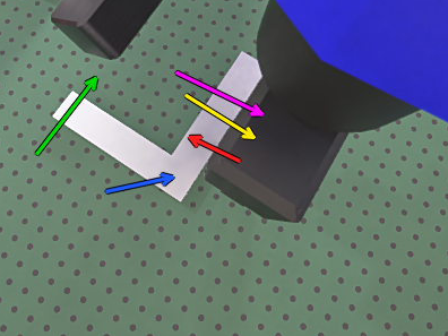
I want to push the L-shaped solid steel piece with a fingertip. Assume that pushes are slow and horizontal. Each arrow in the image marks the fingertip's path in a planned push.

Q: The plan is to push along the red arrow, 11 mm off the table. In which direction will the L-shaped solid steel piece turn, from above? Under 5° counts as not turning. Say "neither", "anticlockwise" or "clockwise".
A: neither
